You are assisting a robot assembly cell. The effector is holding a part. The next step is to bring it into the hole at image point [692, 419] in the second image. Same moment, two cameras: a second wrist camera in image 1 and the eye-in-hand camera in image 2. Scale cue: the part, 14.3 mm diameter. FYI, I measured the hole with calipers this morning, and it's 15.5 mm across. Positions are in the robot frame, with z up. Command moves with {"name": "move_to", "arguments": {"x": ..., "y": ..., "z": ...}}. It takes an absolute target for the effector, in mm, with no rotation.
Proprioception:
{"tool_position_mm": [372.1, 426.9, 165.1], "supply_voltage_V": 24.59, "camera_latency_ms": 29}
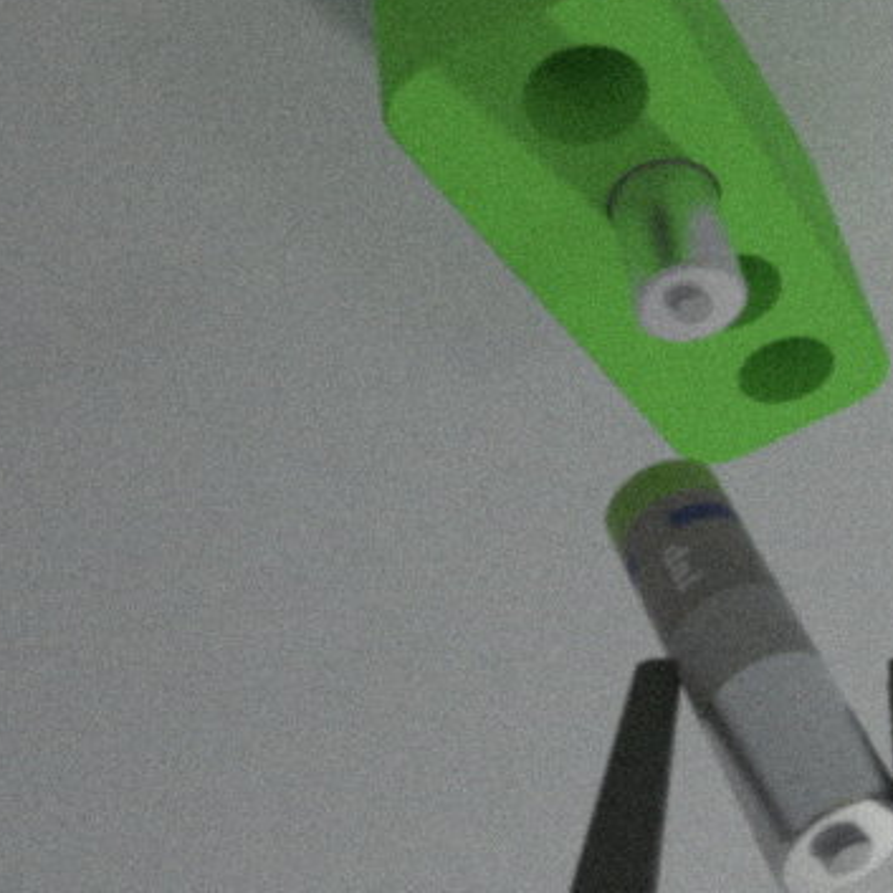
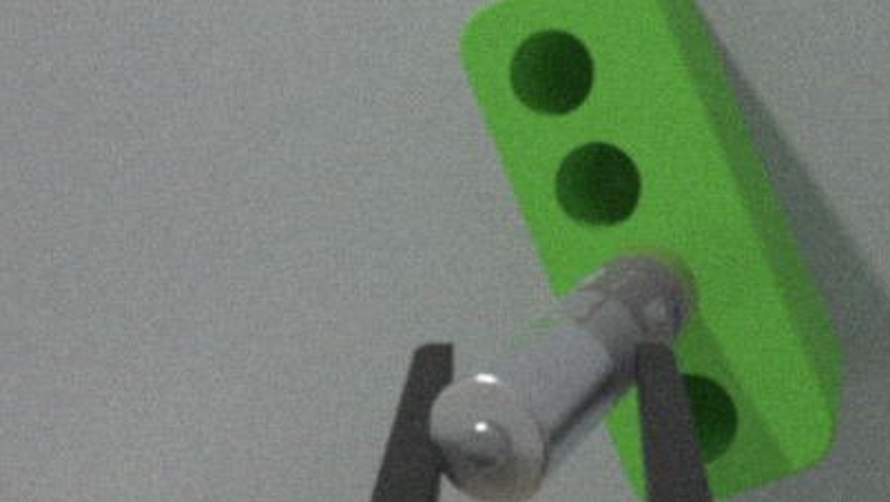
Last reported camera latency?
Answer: 29 ms
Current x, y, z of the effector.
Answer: [372.1, 426.9, 165.1]
